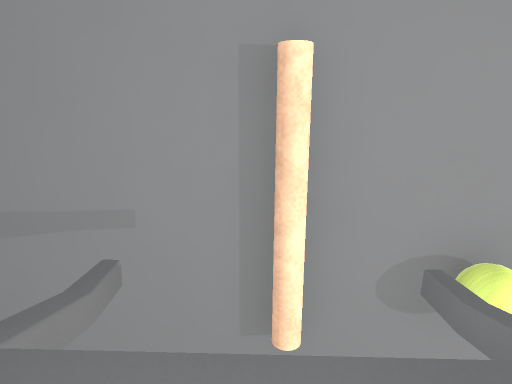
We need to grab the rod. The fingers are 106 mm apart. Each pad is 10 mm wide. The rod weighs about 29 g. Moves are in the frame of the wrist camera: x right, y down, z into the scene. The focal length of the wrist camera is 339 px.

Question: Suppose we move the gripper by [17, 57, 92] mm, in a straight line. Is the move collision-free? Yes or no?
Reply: Yes

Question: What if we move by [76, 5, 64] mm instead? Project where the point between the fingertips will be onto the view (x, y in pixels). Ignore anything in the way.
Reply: [408, 257]

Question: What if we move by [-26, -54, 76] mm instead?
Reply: [221, 151]

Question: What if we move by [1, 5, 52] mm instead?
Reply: [271, 261]

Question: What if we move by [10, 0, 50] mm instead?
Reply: [287, 252]
